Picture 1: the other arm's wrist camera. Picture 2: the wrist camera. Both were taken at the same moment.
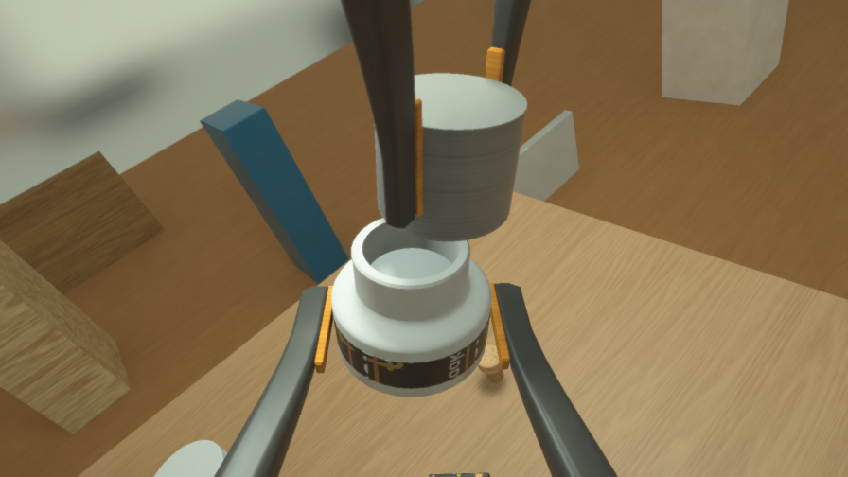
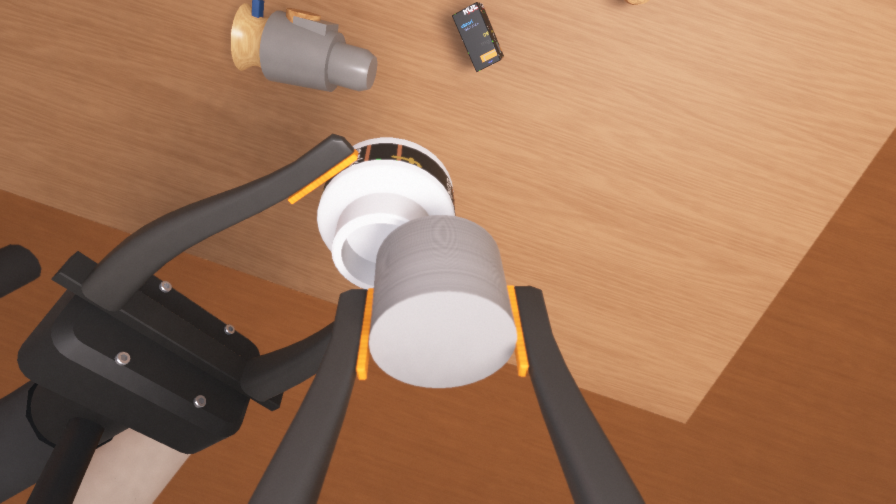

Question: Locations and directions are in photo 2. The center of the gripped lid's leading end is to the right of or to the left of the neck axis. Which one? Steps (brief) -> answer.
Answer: Leading end at [438, 264], neck at [383, 256]
Gap along the axis ≈ 4.3 mm
Pushed straight on, it lands at [438, 255]
Its miss has a component of 54.7 px to the right
Scale that way ≈ 3.3 px/mm
Offset = 54.7 / 3.3 = 16.6 mm
Answer: Right
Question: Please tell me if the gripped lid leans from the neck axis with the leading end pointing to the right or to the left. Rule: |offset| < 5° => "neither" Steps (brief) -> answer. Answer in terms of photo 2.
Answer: Leading end at [438, 264]
30 mm back along its center line: [443, 344]
If it were straight, that would be at [440, 343]
The difference has a component of 3.0 px to the right
At about 3.99 px/mm, that's 3.0 / 3.99 = 0.8 mm
Its tail end leans asin(0.8 / 30) = 2° that way, so its leading end points to the left
Answer: neither
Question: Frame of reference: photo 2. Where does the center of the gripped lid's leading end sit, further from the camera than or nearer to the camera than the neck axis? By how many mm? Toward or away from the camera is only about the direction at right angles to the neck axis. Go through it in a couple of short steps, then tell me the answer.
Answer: Photo 2: leading end at [438, 264], neck at [383, 256]
Photo 1: leading end at [443, 202], neck at [410, 245]
Let g be the gap along the axis, d the offset away from photo 2's camera, and s the offset to the right in photo 2
s ≈ 16.6 mm
In photo 2 it looks 0.6 mm out along the axis: 0.65 g + 0.76 d - 0.06 s = 0.6
In photo 1 it looks 12.0 mm out along the axis: 0.78 g - 0.4 d + 0.49 s = 12.0
Solving: g = 4.2 mm, d = -1.5 mm
Answer: Nearer, 1.5 mm
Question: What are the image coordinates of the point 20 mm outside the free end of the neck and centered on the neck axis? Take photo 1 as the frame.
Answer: [409, 179]
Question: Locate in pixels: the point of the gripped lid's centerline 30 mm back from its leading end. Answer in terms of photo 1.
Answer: [449, 98]
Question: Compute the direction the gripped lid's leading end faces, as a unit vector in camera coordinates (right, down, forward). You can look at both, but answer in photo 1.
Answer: [-0.02, 0.80, 0.59]
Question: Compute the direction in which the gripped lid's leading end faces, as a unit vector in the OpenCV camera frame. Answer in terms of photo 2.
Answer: [-0.05, -0.64, 0.77]
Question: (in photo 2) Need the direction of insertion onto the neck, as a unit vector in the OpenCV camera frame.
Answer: [-0.02, -0.63, 0.78]
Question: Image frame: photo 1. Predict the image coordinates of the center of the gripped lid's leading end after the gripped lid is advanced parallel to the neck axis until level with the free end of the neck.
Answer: [443, 215]
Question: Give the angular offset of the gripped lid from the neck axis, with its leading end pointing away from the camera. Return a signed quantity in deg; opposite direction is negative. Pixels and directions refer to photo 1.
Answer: -1
